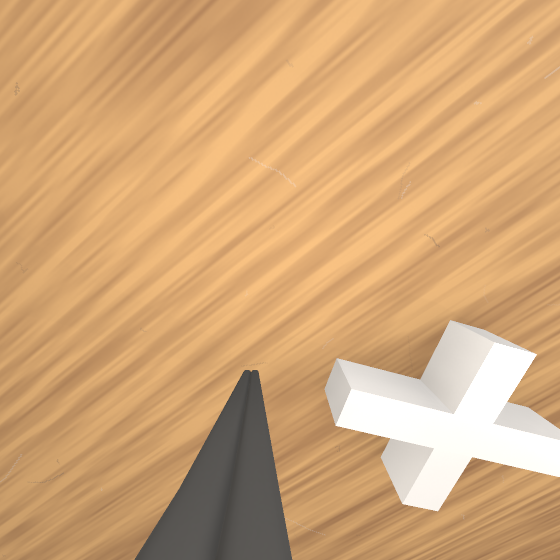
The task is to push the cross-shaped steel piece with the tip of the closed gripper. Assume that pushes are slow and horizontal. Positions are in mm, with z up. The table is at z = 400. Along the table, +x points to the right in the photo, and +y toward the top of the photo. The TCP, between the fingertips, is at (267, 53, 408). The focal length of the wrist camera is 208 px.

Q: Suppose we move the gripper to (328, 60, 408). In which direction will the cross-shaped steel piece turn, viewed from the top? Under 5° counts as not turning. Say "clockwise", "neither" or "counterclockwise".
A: clockwise
